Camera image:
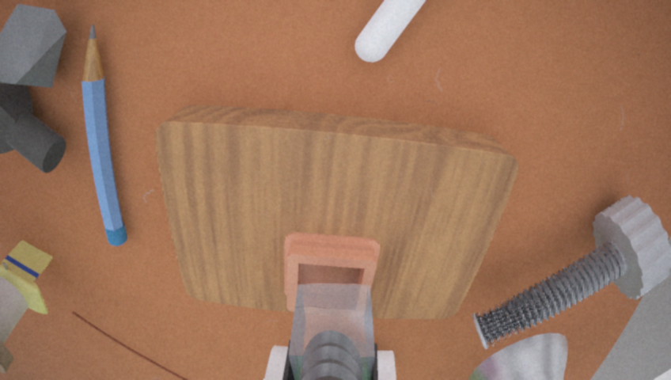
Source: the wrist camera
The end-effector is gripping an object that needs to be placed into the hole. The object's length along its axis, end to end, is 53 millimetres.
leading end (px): (335, 295)
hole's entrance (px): (328, 288)
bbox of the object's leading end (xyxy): [316, 283, 353, 306]
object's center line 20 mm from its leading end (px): (333, 342)
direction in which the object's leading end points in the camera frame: [0.02, -0.54, 0.84]
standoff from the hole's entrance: 1.8 mm
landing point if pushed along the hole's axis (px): (335, 291)
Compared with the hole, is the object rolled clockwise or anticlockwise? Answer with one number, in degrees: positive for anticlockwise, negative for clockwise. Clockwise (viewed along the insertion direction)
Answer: +6
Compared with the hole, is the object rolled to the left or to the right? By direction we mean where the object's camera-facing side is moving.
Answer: left
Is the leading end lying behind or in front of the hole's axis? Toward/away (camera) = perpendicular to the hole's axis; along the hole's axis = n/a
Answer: behind
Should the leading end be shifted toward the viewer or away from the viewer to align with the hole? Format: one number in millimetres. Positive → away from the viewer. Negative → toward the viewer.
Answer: -1.5
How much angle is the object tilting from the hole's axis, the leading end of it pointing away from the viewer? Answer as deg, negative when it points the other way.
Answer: -3
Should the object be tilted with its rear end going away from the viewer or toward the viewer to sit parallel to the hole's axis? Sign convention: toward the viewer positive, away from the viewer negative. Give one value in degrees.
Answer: +3
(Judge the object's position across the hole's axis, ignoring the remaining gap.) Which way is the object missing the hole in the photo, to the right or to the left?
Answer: It's missing it to the right.
